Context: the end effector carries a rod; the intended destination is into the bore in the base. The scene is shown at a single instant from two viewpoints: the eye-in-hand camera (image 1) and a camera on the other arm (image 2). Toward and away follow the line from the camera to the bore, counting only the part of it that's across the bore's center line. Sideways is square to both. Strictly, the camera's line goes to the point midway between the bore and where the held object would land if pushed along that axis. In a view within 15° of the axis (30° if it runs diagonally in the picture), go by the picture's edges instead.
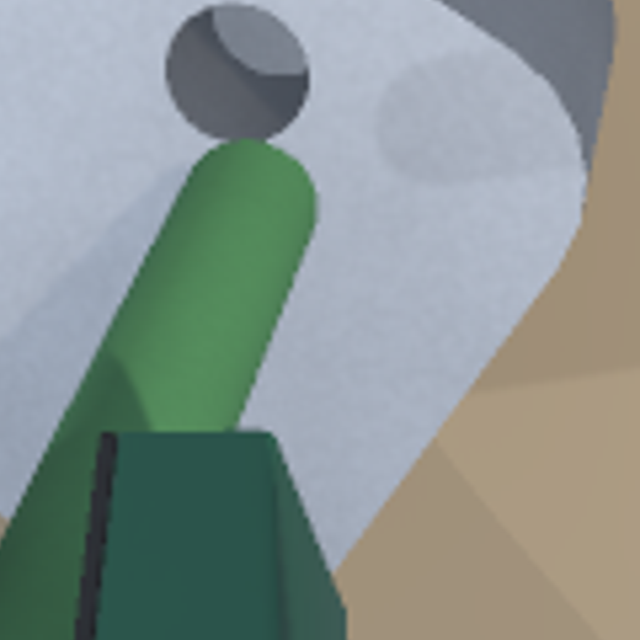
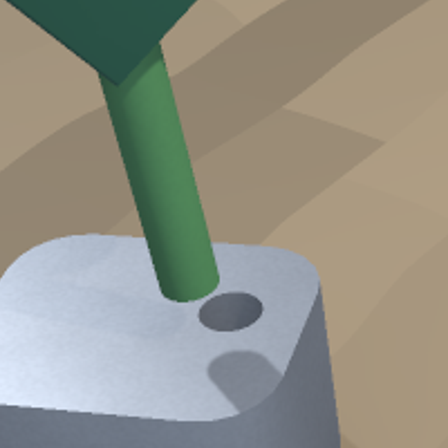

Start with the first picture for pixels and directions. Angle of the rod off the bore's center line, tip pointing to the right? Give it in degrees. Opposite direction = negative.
-1.8
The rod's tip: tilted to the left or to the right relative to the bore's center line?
Left
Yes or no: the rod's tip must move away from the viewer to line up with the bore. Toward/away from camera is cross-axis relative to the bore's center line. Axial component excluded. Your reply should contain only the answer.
No
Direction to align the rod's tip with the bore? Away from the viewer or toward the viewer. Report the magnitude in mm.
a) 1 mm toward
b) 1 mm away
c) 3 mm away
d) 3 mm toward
d
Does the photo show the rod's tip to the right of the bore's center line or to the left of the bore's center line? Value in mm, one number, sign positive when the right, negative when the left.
4
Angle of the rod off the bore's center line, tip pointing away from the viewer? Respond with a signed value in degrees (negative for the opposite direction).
-2.7
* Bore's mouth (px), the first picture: (237, 74)
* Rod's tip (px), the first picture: (250, 203)
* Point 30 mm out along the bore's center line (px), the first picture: (105, 280)
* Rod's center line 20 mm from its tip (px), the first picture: (171, 378)
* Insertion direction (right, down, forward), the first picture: [-0.01, -0.34, 0.94]
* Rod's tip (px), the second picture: (190, 283)
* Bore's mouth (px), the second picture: (230, 311)
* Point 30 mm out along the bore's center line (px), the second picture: (194, 106)
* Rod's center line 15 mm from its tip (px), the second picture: (162, 182)
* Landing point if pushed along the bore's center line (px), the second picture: (199, 331)
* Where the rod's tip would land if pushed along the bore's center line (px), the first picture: (276, 155)
